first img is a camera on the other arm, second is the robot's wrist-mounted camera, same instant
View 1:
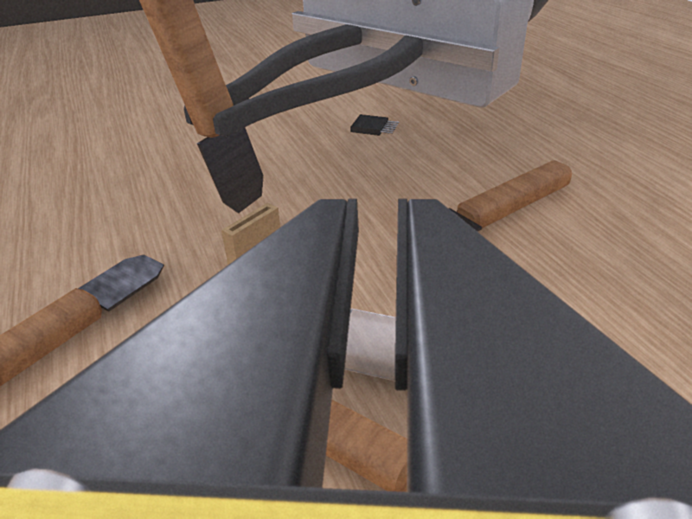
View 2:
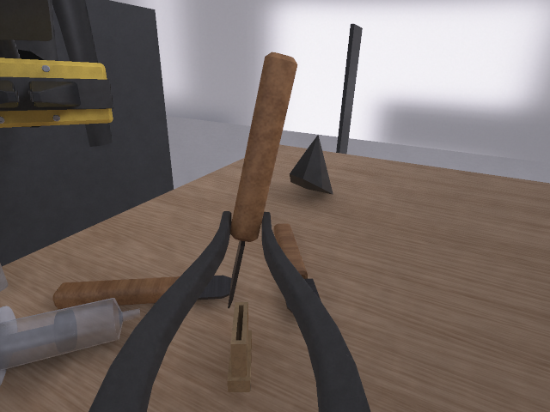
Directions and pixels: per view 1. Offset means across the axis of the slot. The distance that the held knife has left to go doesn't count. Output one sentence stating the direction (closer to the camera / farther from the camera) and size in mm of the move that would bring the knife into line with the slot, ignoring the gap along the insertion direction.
Move it 6 mm farther from the camera.
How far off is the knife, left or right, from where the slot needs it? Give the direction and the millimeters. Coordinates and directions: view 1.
1 mm right
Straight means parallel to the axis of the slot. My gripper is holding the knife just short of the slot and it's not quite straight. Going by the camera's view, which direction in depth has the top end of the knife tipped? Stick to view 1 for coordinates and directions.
Away from the camera
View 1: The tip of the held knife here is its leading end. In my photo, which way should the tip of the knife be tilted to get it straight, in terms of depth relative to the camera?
Away from the camera
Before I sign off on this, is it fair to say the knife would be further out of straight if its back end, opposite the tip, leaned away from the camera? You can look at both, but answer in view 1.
Yes
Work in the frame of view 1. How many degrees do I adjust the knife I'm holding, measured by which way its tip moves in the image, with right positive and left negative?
-12°
